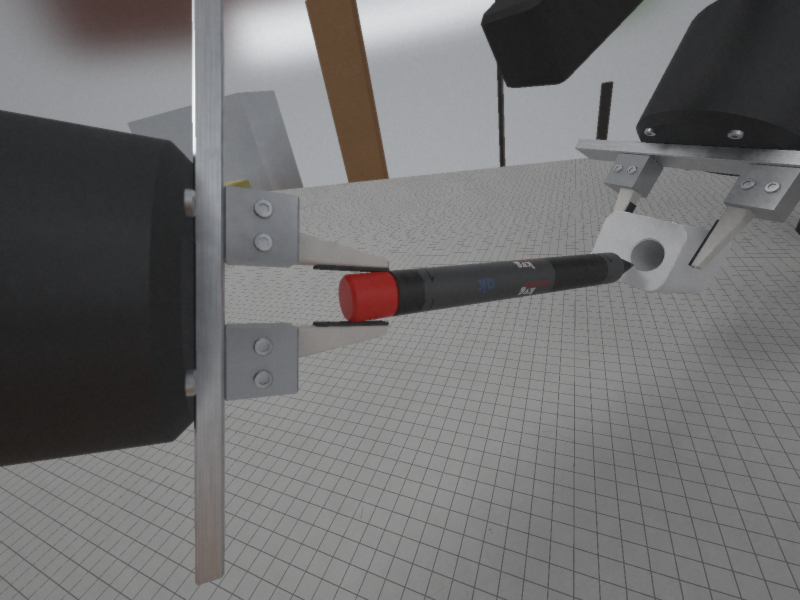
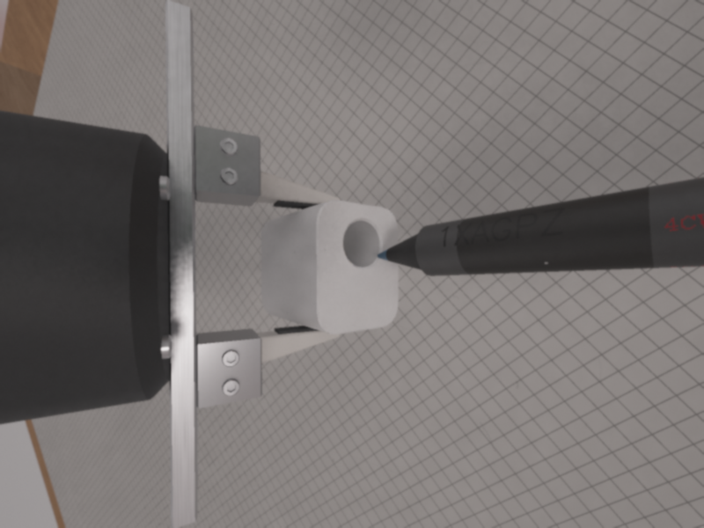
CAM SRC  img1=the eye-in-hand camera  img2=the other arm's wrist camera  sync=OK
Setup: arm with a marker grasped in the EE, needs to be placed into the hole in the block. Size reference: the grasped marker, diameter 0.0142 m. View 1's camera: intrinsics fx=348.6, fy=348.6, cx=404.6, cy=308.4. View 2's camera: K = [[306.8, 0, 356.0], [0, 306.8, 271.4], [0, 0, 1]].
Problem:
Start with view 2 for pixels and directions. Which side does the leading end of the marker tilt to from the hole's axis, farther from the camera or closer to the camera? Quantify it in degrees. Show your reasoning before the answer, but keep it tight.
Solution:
Leading end at (378, 256)
50 mm back along its center line: (558, 237)
If it were straight, that would be at (549, 248)
The difference has a component of 11.8 px farther from the camera
At about 2.0 px/mm, that's 11.8 / 2.0 = 5.9 mm
Its back end leans asin(5.9 / 50) = 7° that way, so its leading end points closer to the camera
=> closer, 7 deg
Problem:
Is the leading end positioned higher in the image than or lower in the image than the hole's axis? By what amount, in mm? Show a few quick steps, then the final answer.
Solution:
Leading end at (378, 256), hole at (363, 243)
Gap along the axis ≈ 0.2 mm
Pushed straight in, it lands at (378, 256)
Its miss has a component of 13.3 px down in the image
Scale that way ≈ 3.14 px/mm
Offset = 13.3 / 3.14 = 4.2 mm
=> lower, 4.2 mm
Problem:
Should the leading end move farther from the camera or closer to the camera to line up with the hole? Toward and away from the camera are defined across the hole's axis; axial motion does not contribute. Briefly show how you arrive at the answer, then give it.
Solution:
View 2: leading end at (378, 256), hole at (363, 243)
View 1: leading end at (632, 265), hole at (646, 255)
Let g be the gap along the axis, d the offset away from view 2's camera, and s the offset downward in view 2
s ≈ 4.2 mm
In view 2 it looks 4.4 mm out along the axis: 0.63 g + 0.78 d - 0.03 s = 4.4
In view 1 it looks 5.2 mm across the axis (down is positive): 1.0 d - 0.1 s = 5.2
Solving: g = 0.2 mm, d = 5.6 mm
=> closer
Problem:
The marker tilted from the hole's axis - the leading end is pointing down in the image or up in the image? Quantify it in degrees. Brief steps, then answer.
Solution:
Leading end at (378, 256)
50 mm back along its center line: (558, 237)
If it were straight, that would be at (549, 248)
The difference has a component of 9.9 px up in the image
At about 4.97 px/mm, that's 9.9 / 4.97 = 2.0 mm
Its back end leans asin(2.0 / 50) = 2° that way, so its leading end points down in the image
=> down, 2 deg
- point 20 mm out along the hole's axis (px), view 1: (620, 252)
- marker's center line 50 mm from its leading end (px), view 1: (563, 273)
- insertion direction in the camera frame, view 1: [0.88, 0.00, 0.47]
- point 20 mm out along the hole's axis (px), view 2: (411, 239)
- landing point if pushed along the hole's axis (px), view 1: (632, 265)
